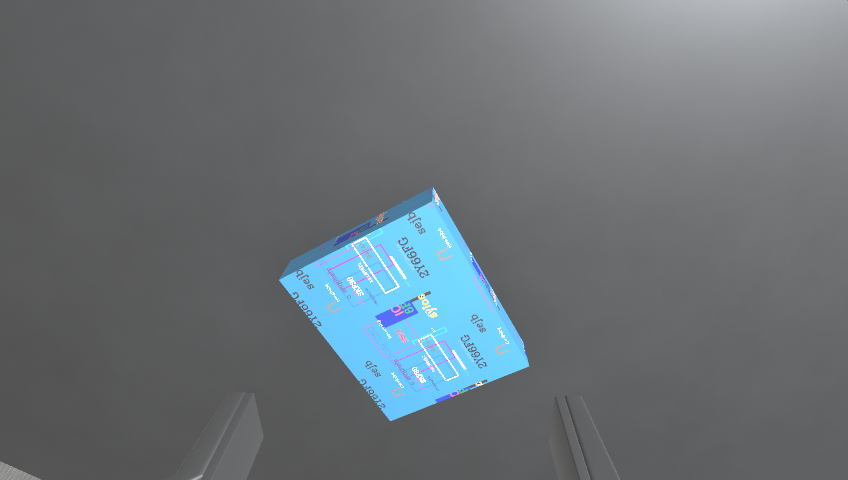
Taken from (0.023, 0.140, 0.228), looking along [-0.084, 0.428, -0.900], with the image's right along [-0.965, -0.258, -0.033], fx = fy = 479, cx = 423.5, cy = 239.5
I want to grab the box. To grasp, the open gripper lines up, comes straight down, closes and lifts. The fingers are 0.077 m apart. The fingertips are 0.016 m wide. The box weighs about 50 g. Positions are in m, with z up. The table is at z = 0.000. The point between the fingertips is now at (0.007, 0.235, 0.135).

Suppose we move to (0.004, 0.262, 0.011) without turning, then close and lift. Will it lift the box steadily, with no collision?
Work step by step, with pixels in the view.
Open fingertips: (339, 272) and (486, 272)
Their height above the table: 0.011 m
Way in: a finger hits the box at (333, 293).
Answer: No

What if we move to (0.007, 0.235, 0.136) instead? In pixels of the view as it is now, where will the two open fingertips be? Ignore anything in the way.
(258, 417) and (552, 421)

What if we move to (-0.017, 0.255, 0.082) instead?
(362, 360) and (562, 361)
